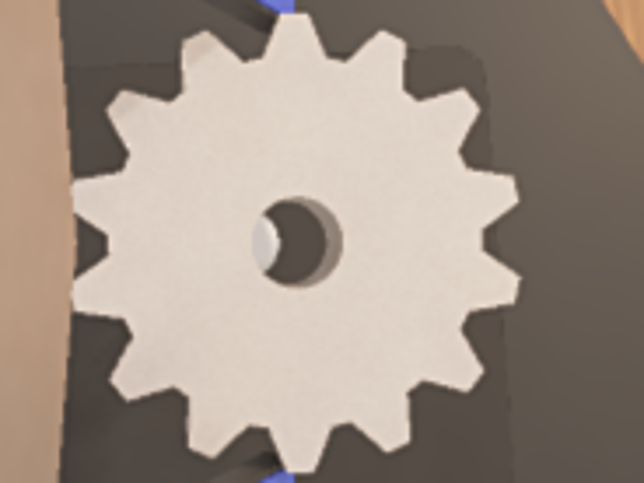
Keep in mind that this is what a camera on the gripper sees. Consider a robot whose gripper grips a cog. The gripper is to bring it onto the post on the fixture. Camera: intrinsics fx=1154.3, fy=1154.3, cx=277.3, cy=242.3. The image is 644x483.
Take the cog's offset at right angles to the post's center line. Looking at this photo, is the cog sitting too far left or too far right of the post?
It's sitting too far right.
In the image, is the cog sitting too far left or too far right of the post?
Right
